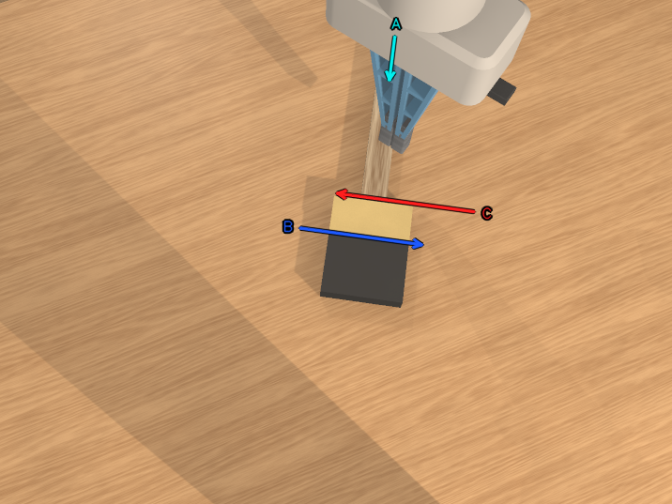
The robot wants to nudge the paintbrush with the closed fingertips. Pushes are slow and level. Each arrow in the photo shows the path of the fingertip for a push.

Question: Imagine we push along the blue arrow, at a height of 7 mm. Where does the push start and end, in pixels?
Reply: From [300, 228] to [421, 244]

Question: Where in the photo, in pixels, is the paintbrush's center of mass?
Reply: [373, 201]

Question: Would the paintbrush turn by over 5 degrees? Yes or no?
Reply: Yes
